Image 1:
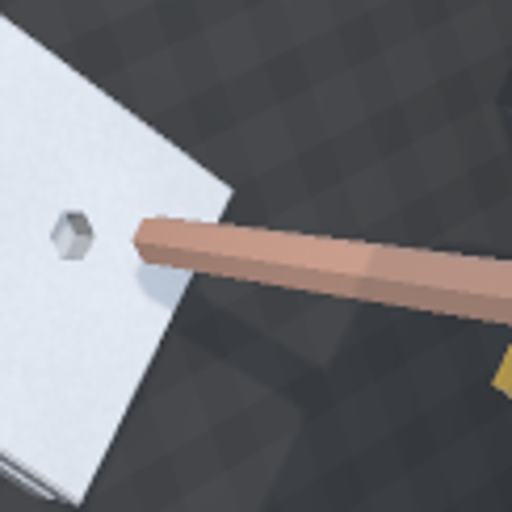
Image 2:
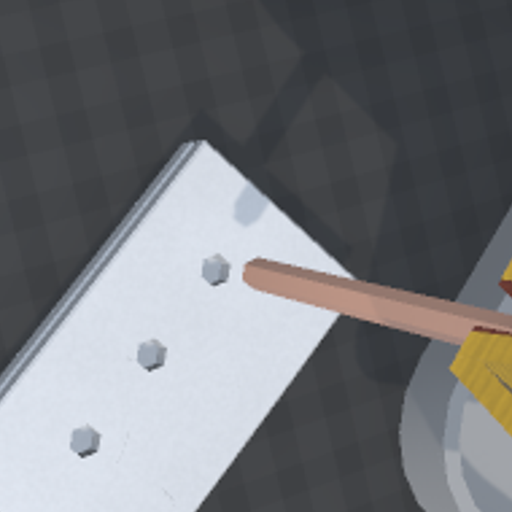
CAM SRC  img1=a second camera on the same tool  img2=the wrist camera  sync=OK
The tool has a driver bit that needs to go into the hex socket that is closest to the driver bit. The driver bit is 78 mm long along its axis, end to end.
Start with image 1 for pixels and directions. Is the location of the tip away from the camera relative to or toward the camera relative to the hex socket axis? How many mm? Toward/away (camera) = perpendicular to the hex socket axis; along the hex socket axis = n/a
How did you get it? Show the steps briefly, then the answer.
Image 1: tip at (152, 239), hex socket at (72, 235)
Image 2: tip at (254, 273), hex socket at (215, 270)
Let g be the gap along the axis, d the offset away from image 1's camera, and s the offset downward in image 1
s ≈ 0.1 mm
In image 1 it looks 6.2 mm out along the axis: 0.53 g + 0.85 d = 6.2
In image 2 it looks 0.1 mm across the axis (down is positive): -0.99 d + 0.11 s = 0.1
Solving: g = 11.8 mm, d = -0.1 mm
=> Toward, 0.1 mm
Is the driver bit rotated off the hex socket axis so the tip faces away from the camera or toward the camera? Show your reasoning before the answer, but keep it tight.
Tip at (152, 239)
30 mm back along its center line: (376, 272)
If it were straight, that would be at (408, 248)
The difference has a component of 30.1 px toward the camera
At about 12.0 px/mm, that's 30.1 / 12.0 = 2.5 mm
Its tail end leans asin(2.5 / 30) = 5° that way, so its tip points away from the camera
=> Away
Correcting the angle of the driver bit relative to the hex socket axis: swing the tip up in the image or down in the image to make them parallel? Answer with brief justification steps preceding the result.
Tip at (152, 239)
30 mm back along its center line: (376, 272)
If it were straight, that would be at (408, 248)
The difference has a component of 25.2 px down in the image
At about 15.48 px/mm, that's 25.2 / 15.48 = 1.6 mm
Its tail end leans asin(1.6 / 30) = 3° that way, so its tip points up in the image
=> Down
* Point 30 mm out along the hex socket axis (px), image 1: (298, 243)
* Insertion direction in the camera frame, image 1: [-0.49, 0.10, 0.87]
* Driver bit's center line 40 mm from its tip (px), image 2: (440, 319)
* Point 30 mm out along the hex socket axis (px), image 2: (324, 276)
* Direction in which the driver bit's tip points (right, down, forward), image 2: [-0.38, -0.02, 0.93]
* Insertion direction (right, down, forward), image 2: [-0.34, 0.08, 0.94]
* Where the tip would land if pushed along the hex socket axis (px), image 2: (216, 270)
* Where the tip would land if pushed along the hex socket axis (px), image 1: (71, 236)
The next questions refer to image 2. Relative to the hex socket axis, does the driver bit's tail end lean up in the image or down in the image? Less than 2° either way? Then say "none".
Down
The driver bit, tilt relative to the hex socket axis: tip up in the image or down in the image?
Up
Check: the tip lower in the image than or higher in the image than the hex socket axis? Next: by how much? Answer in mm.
Lower, 0.1 mm
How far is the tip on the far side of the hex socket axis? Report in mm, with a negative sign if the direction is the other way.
0.0
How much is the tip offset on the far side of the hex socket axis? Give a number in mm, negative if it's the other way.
0.0
